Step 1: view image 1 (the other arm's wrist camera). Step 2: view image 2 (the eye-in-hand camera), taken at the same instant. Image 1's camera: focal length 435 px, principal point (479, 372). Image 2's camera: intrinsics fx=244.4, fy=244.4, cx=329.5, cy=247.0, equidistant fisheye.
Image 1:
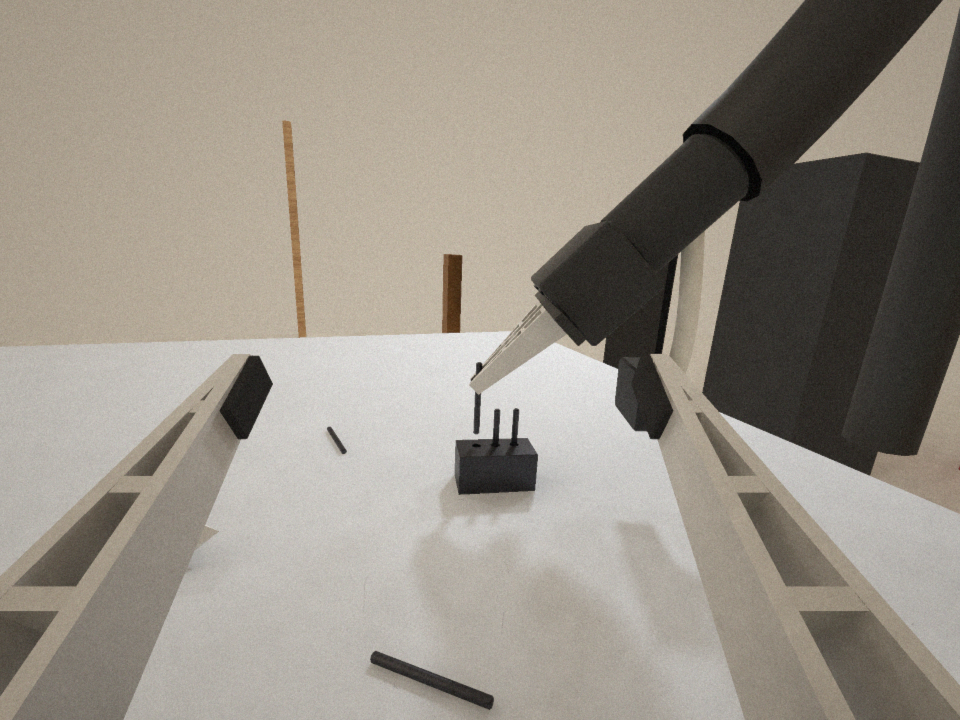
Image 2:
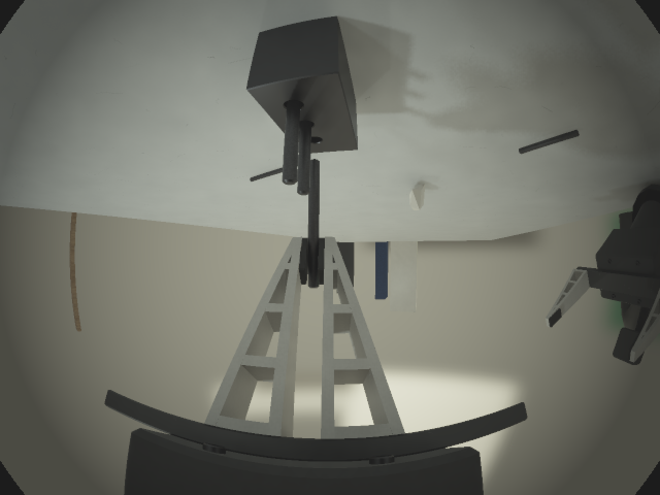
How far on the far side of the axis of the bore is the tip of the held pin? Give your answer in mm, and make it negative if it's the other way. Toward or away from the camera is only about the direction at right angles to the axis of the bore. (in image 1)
0.0

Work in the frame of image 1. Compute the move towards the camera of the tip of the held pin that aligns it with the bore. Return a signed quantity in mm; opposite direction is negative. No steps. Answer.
0.0
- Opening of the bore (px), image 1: (476, 445)
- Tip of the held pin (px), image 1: (476, 433)
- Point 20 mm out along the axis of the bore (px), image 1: (477, 421)
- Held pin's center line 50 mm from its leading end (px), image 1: (479, 369)
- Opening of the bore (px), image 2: (314, 140)
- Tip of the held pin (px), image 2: (314, 160)
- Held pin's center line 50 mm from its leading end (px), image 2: (313, 274)
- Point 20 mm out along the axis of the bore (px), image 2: (314, 181)
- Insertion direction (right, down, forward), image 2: [0.00, -1.00, 0.02]
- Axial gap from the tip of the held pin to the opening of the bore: 9.9 mm
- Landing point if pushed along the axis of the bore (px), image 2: (314, 140)
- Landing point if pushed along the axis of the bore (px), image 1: (475, 445)
